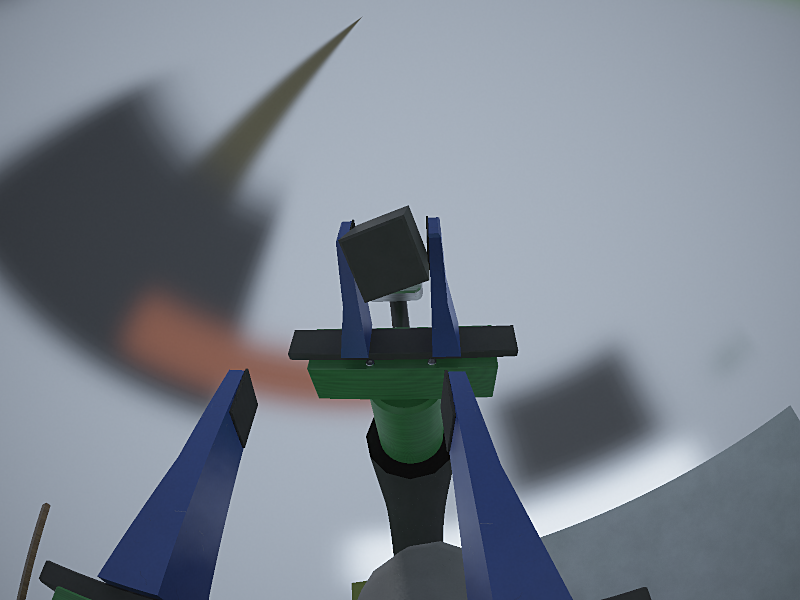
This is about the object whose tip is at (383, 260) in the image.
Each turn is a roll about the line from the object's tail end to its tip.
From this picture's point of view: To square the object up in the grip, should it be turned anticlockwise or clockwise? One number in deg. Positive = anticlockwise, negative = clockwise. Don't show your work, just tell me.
-18

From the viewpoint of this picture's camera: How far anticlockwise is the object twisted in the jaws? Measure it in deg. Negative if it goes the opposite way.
18

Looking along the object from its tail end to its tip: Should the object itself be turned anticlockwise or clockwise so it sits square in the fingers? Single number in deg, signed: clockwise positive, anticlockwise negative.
-18

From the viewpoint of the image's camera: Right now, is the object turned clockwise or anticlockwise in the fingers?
anticlockwise
